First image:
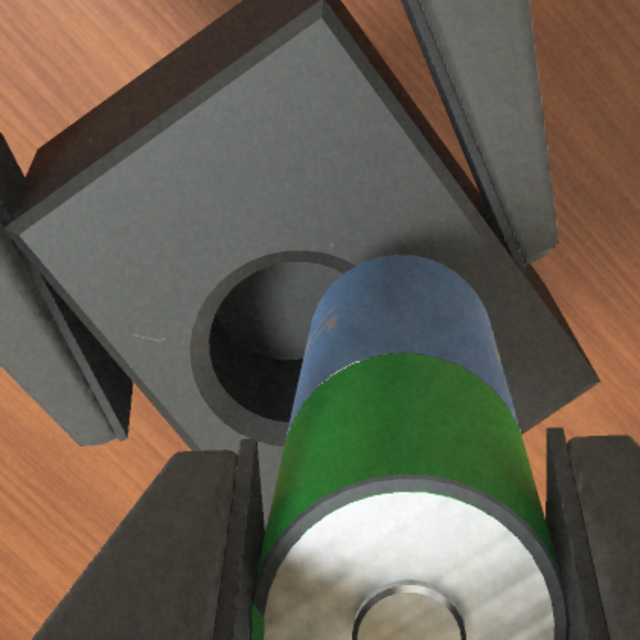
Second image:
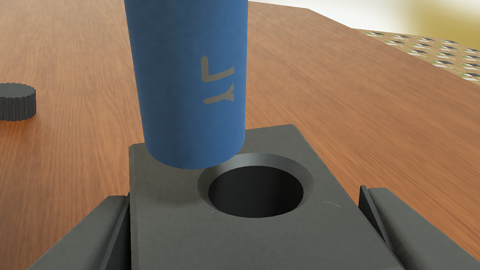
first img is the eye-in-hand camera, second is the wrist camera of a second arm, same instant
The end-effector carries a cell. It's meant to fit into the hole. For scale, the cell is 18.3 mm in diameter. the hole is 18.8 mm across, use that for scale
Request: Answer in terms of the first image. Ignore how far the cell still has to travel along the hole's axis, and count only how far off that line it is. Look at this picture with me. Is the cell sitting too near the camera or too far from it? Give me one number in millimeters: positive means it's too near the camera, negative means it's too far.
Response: +3.1 mm

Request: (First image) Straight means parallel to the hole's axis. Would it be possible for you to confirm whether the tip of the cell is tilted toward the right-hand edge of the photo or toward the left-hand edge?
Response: It is tilted toward the right-hand edge.

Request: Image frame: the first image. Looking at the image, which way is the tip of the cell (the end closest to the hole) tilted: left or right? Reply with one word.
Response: right

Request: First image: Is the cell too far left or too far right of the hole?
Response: right

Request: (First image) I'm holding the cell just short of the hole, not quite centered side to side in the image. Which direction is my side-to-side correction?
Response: Leftward.

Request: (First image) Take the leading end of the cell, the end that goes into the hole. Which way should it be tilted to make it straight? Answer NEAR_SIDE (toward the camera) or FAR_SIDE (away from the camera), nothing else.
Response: NEAR_SIDE

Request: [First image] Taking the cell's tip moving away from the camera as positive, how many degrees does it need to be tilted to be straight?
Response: -10°
